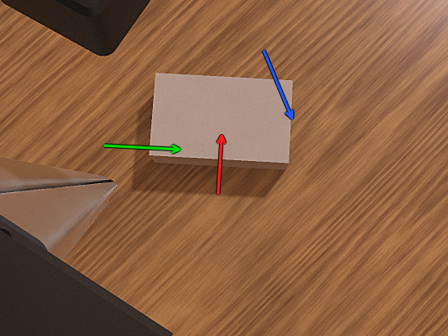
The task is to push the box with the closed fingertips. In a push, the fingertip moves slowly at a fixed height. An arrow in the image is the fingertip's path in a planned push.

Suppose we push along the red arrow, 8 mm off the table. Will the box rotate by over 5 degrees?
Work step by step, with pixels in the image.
The push goes from (218, 193) to (221, 136).
In the image, it goes mostly up.
The center of mass is at (222, 122).
The push's line passes through the center of mass.
Pushing up, through the center of mass, slides it with almost no turn.
Answer: No
